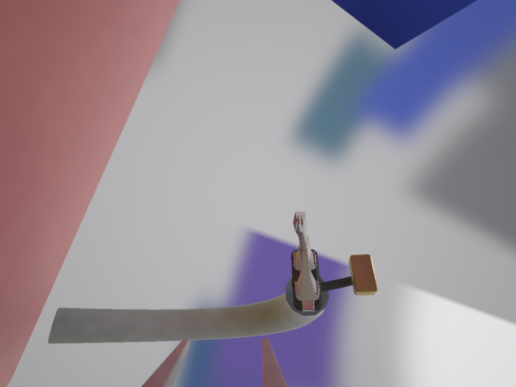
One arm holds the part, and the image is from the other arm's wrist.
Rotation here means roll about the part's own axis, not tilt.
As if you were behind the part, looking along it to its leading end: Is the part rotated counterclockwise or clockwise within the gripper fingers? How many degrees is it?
Counterclockwise, 13 degrees
